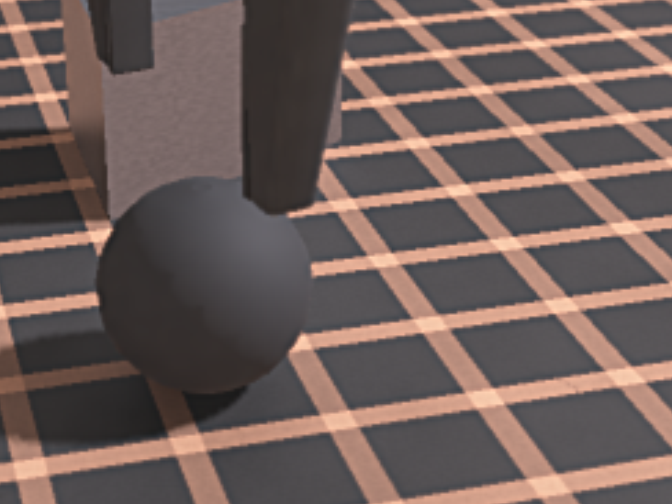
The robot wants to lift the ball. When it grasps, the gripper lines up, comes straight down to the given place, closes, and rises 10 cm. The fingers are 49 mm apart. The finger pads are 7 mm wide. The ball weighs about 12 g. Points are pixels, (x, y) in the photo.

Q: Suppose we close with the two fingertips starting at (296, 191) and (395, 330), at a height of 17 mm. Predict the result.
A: The fingers miss it, and close on air.
